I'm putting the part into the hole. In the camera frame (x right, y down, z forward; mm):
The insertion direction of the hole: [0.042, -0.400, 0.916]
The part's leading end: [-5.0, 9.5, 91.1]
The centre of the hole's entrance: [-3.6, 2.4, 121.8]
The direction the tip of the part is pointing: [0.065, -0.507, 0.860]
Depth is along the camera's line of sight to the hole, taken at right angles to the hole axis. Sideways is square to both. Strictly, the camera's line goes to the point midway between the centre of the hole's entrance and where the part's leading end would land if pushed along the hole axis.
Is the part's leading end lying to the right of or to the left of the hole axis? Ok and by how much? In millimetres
Left, 1.1 mm
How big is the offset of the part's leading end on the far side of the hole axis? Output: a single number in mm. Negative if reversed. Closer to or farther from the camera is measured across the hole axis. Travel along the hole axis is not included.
-5.7
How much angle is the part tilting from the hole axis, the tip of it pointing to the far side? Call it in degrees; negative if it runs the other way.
-7
